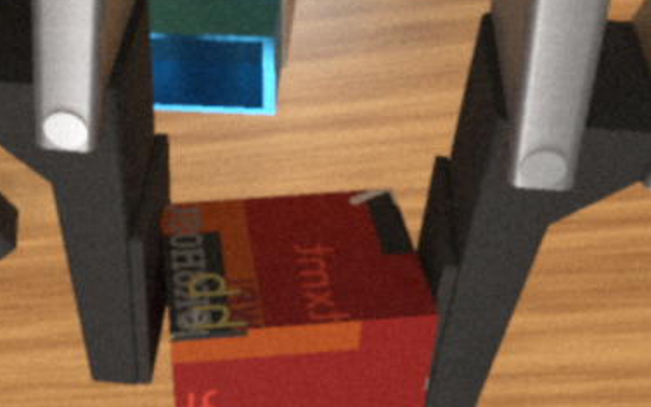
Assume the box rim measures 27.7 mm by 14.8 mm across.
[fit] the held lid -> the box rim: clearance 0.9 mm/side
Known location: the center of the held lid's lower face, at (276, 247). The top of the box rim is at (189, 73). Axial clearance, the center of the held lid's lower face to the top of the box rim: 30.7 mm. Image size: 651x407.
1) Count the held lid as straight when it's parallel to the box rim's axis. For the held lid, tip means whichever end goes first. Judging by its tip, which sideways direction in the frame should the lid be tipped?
Right
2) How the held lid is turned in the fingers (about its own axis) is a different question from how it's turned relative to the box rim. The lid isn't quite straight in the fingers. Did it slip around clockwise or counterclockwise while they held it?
It slipped around counterclockwise, 2.2 degrees.
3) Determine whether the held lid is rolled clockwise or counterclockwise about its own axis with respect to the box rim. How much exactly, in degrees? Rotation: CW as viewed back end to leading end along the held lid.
clockwise, 1.5 degrees
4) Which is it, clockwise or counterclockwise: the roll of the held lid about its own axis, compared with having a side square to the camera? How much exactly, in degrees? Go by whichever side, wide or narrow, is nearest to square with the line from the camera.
clockwise, 9.4 degrees
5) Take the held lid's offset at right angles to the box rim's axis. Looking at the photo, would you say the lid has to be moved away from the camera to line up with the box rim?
No
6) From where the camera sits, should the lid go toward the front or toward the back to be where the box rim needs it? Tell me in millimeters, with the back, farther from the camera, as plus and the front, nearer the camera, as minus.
-5.0 mm
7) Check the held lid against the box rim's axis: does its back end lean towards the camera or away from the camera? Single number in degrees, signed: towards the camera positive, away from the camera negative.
5.2
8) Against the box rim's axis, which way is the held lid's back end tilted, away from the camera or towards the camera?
towards
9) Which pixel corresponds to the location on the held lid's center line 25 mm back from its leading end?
(302, 378)
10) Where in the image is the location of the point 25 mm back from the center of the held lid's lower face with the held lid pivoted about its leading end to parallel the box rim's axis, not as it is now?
(258, 384)
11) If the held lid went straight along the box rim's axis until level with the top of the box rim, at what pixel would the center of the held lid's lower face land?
(292, 119)
